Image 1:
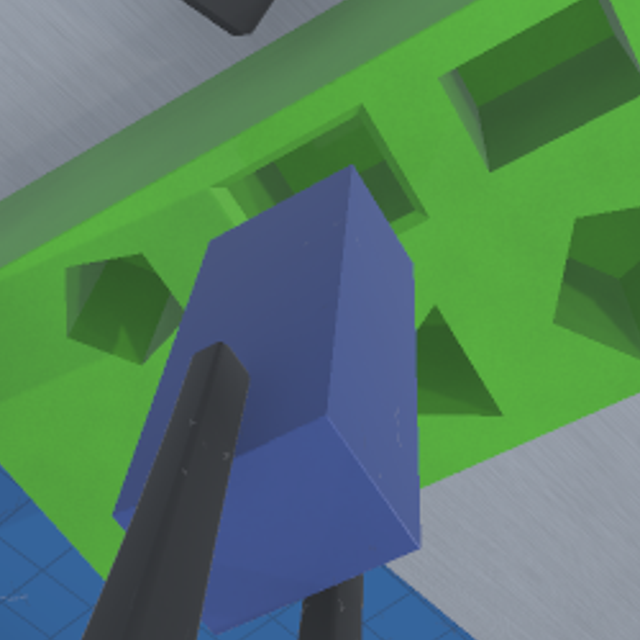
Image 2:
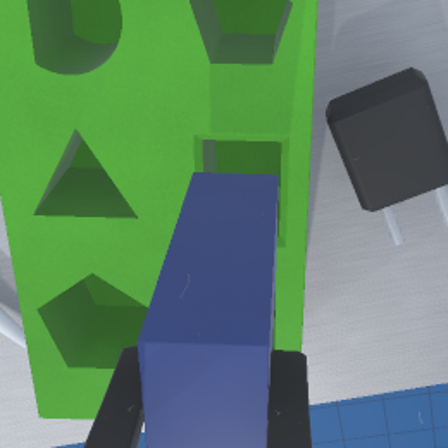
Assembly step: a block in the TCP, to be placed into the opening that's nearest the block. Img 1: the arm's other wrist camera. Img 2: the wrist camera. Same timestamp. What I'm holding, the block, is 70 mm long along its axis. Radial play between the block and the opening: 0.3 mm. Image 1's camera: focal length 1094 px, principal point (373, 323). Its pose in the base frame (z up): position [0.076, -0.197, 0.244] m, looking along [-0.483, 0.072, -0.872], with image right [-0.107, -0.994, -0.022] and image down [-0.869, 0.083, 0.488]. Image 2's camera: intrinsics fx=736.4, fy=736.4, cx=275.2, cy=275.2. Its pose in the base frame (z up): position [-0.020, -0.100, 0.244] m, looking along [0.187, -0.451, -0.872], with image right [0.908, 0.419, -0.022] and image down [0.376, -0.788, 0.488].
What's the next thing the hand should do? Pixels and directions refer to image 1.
It's lined up and straight, so guide it straight in.
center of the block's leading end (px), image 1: (312, 252)
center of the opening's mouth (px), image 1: (320, 203)
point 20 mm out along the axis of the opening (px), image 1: (312, 250)
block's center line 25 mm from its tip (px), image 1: (300, 327)
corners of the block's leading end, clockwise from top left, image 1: (209, 240), (352, 163), (413, 263), (275, 333)
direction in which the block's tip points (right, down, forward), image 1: [0.02, -0.49, 0.87]
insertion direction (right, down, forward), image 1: [0.02, -0.49, 0.87]
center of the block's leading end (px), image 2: (236, 225)
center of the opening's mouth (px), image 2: (241, 192)
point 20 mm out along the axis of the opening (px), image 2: (236, 224)
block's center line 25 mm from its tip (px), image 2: (227, 275)
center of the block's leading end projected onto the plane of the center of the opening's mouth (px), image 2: (241, 192)
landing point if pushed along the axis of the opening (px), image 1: (320, 203)
